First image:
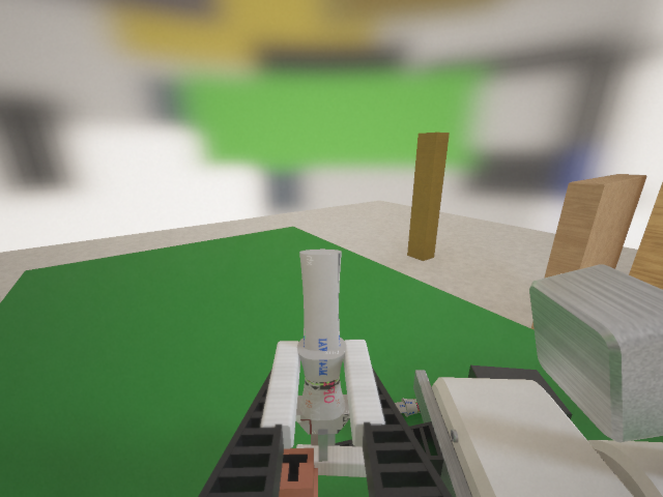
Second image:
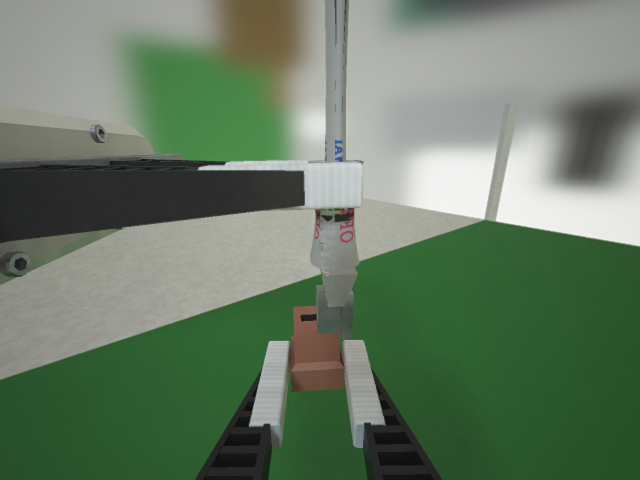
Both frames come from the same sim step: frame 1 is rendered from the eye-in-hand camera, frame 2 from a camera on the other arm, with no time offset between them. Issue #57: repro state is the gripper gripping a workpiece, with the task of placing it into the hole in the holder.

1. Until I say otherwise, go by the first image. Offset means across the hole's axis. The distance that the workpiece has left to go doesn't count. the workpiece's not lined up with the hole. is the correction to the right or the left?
to the left

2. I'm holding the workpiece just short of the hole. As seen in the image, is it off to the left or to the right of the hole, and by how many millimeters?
To the right, 11 mm

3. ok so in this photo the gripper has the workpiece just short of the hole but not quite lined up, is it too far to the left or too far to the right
too far to the right

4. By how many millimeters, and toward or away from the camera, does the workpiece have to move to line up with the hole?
4 mm toward the camera.

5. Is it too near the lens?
No

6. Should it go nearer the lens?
Yes
